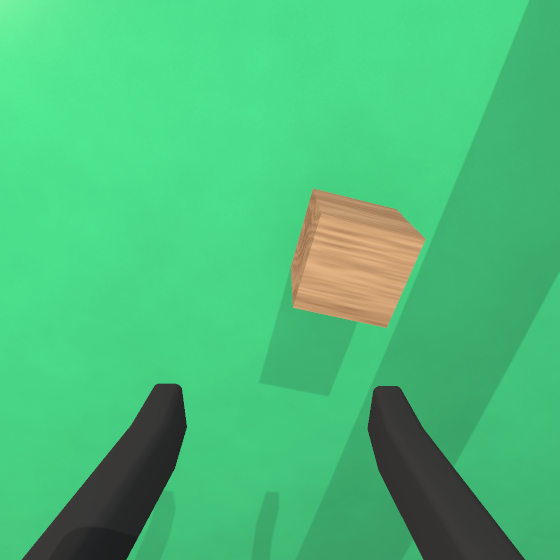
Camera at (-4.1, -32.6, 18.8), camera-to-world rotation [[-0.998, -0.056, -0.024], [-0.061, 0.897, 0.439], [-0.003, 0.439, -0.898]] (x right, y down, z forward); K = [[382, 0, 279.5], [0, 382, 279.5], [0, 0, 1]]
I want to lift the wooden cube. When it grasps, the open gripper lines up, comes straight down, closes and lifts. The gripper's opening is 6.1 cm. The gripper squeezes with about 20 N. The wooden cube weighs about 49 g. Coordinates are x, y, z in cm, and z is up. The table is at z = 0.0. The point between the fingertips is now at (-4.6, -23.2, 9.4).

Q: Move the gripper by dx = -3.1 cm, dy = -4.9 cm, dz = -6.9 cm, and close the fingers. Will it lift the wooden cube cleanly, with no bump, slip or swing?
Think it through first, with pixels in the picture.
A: Open fingertips: (286, 210) and (425, 212)
Their height above the table: 2.4 cm
Way in: clear.
The fingers overlap it by 1.9 cm from their tips.
Width at the pads: 4.4 cm
Once gripped, the pads press on it about 5° from head-on.
Weight: about 49 g
Center of mass: (348, 255), 1.9 cm horizontally from the middle of where it's gripped
The pads can hold that.
Answer: Yes

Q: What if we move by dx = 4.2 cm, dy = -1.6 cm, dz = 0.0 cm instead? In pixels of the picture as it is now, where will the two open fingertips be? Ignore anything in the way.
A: (45, 362) and (243, 364)

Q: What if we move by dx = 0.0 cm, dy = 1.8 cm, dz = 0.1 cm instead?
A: (186, 449) and (362, 451)

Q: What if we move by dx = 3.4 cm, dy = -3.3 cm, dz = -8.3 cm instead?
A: (148, 226) and (274, 228)

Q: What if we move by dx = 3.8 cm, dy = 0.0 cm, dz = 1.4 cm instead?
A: (42, 437) and (250, 440)

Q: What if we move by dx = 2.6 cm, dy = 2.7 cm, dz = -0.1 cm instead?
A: (117, 457) and (286, 459)

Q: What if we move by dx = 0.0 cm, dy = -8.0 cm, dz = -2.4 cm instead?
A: (189, 142) and (398, 144)

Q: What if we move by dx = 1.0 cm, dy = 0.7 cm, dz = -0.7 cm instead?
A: (160, 407) and (333, 409)

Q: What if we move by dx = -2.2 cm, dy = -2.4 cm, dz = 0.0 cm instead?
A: (252, 353) and (453, 355)
